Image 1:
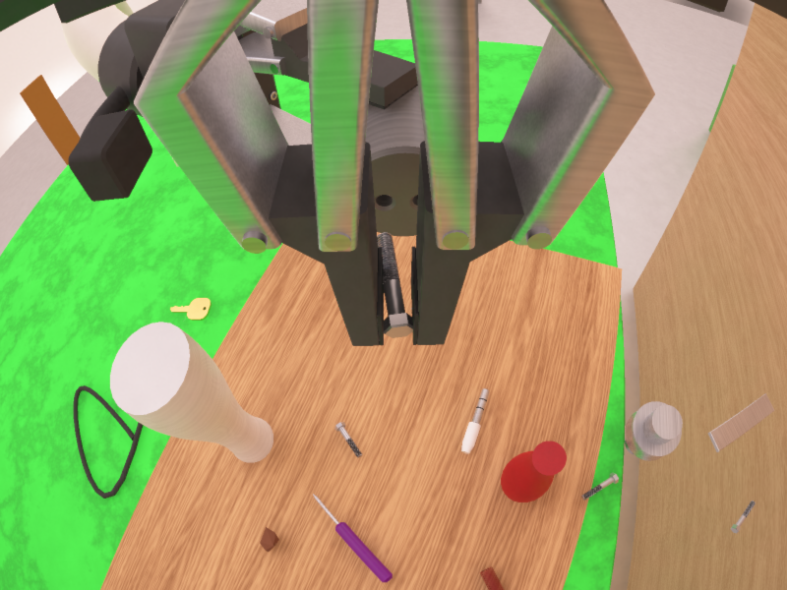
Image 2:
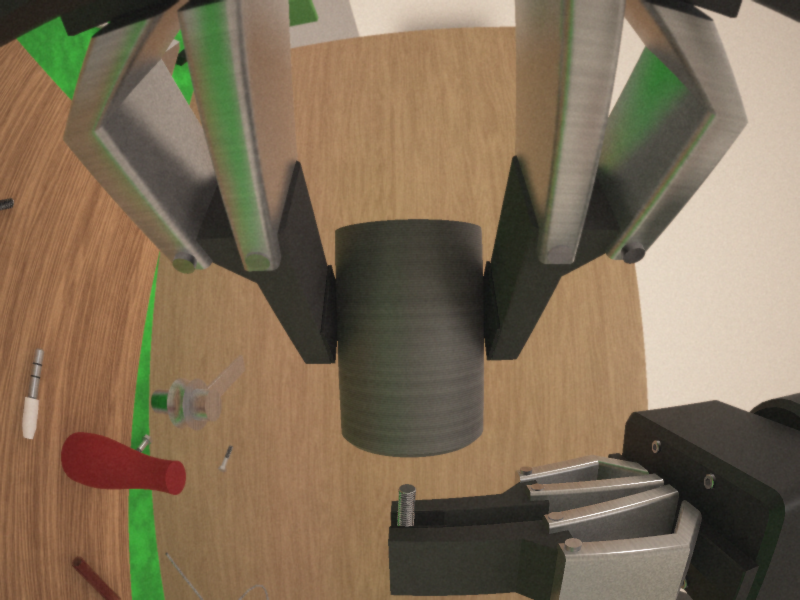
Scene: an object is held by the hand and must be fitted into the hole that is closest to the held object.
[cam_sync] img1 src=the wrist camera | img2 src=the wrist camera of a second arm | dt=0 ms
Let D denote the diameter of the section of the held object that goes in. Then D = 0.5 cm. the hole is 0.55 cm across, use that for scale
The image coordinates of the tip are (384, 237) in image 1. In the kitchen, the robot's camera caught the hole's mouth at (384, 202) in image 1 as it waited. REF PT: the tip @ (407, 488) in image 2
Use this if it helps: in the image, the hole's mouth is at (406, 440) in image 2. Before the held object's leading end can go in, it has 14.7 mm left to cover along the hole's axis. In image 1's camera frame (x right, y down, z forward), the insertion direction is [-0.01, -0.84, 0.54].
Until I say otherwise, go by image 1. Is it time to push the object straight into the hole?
Not yet. Tilt the object's back end 7.7° left and 3.1° toward the camera, pivoting on its tip. Then guide it straight in.
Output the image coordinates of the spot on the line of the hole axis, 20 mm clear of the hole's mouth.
(383, 251)
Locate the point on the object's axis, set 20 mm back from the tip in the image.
(393, 294)
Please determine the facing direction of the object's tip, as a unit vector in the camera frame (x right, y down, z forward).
[-0.14, -0.86, 0.48]
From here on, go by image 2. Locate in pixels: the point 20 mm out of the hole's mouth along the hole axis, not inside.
(407, 504)
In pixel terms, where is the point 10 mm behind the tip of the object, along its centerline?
(405, 515)
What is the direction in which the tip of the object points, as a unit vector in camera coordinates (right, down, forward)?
[0.03, -0.99, -0.16]
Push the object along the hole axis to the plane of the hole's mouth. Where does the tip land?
(406, 440)
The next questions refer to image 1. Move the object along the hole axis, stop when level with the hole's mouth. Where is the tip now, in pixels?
(384, 202)
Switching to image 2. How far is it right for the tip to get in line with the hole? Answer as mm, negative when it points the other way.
-0.1
